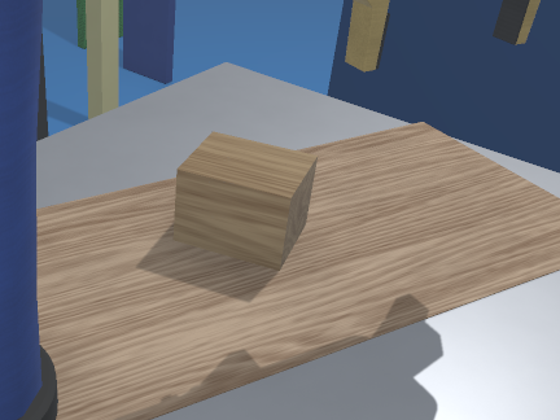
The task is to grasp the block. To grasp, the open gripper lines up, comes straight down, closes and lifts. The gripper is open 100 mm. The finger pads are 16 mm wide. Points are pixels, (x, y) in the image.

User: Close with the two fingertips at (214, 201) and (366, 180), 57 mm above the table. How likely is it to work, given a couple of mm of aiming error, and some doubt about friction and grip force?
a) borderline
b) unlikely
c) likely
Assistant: b
